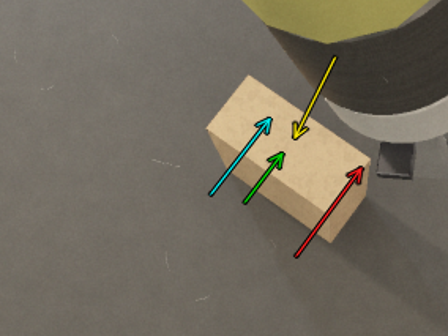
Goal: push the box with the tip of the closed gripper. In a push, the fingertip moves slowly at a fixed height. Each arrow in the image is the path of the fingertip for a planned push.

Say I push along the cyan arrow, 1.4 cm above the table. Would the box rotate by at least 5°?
Yes.
